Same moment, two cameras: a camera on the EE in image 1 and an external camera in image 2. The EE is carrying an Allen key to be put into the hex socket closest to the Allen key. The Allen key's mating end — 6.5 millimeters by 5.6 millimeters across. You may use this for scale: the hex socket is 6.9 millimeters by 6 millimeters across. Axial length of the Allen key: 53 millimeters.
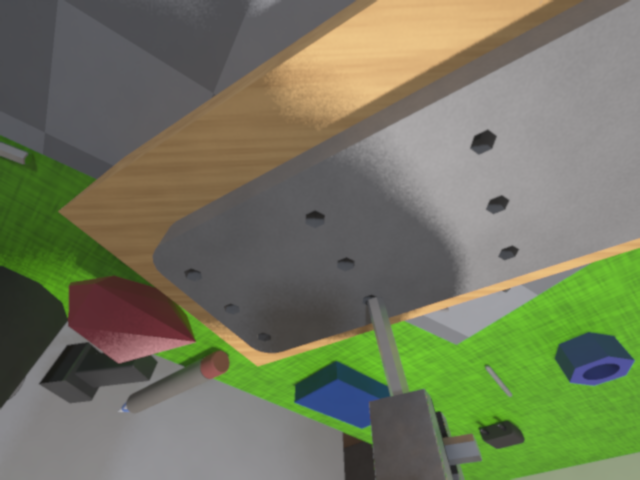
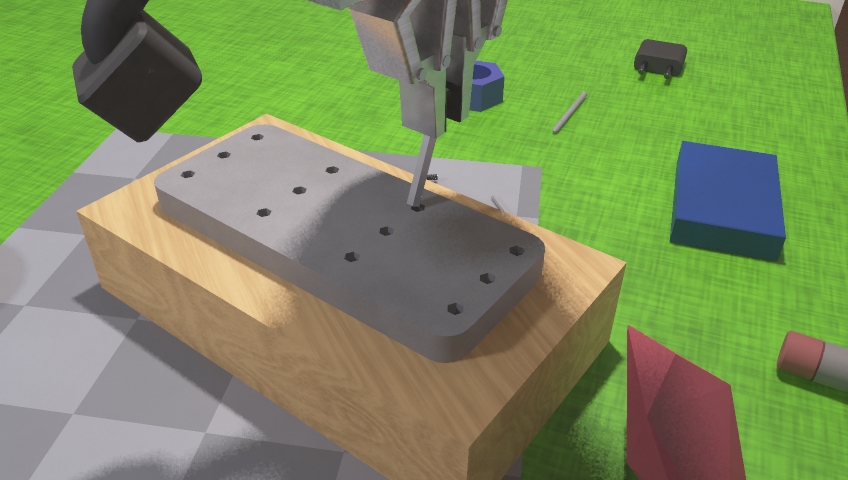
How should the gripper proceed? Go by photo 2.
Tilt the Allen key's back end 13° to the left and 17° toward the viewer, pivoting on its leading end. Move the Allen key 2 mm to the right. Then guide it straight in.
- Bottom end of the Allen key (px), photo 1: [374, 299]
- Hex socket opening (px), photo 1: [370, 300]
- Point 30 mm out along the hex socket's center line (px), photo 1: [382, 375]
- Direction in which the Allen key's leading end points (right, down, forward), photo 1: [-0.16, -0.83, 0.53]
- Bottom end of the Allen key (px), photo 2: [413, 204]
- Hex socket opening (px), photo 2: [417, 207]
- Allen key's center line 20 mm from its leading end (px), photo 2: [423, 161]
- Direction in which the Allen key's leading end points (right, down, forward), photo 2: [-0.24, 0.91, 0.34]
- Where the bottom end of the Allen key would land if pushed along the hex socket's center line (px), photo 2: [413, 206]
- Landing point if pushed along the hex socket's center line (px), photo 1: [374, 297]
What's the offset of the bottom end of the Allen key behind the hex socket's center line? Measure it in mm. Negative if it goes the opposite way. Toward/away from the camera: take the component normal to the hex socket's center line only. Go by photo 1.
-1
